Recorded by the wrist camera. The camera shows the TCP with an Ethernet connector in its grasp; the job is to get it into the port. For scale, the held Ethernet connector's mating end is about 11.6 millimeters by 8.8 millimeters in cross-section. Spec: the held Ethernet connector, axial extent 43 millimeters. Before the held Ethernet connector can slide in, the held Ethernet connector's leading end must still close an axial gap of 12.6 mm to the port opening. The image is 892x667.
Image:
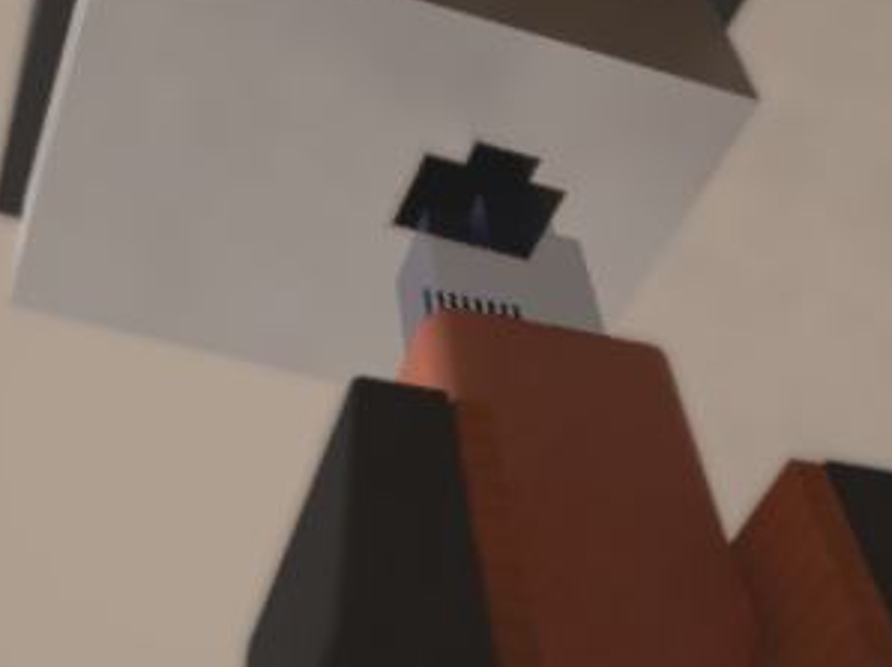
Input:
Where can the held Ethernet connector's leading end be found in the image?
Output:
(485, 258)
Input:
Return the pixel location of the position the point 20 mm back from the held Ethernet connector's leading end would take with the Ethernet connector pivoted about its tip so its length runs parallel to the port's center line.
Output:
(526, 453)
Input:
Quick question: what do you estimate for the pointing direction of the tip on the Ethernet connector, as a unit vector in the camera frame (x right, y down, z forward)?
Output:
[0.01, -0.70, 0.71]
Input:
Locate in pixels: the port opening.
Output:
(478, 207)
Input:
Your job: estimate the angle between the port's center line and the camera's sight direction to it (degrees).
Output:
37°
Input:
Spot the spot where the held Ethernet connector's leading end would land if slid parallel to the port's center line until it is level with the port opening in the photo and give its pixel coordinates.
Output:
(465, 160)
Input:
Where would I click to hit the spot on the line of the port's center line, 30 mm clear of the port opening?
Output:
(533, 473)
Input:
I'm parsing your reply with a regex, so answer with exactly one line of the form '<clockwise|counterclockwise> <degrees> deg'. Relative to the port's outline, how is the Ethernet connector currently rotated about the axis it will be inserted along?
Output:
counterclockwise 4 deg
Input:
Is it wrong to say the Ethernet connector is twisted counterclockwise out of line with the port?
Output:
No
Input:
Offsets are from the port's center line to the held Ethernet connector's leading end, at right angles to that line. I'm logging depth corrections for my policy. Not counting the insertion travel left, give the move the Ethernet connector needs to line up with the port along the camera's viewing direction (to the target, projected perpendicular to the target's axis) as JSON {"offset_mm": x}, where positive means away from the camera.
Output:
{"offset_mm": 4.7}
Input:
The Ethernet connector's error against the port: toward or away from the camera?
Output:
Toward
